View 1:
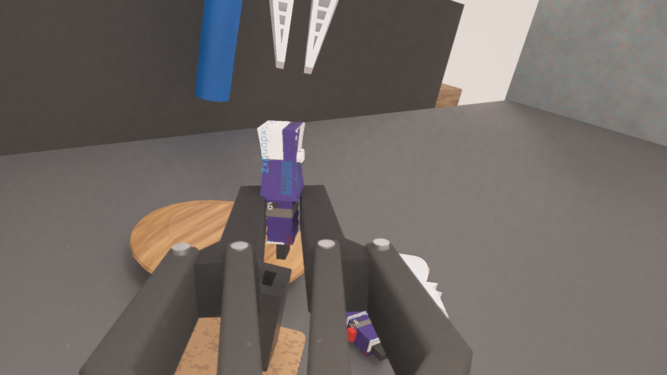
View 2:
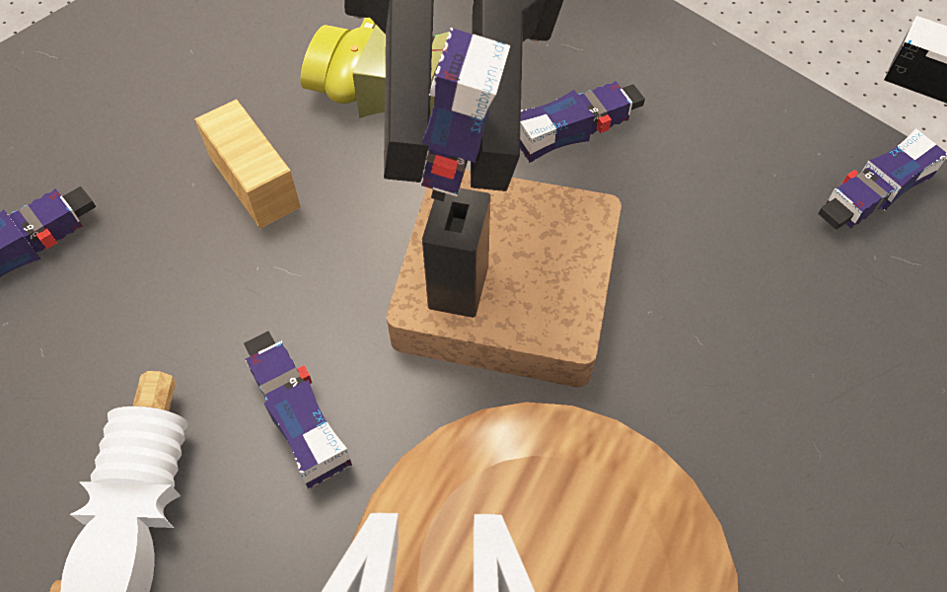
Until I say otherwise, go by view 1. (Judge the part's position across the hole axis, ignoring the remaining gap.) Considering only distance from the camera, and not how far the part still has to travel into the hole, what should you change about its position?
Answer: Move it farther from the camera

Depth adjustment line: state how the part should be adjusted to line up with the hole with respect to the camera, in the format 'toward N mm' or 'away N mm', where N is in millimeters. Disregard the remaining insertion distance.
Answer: away 1 mm

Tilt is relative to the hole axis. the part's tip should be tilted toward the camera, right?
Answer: no

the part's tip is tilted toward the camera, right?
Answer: yes

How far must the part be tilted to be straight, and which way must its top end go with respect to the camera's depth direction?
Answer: 4 degrees, top end toward the camera

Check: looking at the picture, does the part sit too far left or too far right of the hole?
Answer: Too far right

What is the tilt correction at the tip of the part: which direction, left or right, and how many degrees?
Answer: Left, 10°

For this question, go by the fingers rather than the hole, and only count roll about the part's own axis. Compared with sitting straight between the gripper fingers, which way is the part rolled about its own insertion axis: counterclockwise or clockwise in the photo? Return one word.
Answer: clockwise

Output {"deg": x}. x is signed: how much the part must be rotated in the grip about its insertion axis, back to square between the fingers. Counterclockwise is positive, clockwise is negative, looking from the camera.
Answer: {"deg": 13}

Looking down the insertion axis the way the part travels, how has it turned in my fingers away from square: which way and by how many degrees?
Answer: Clockwise, 13 degrees
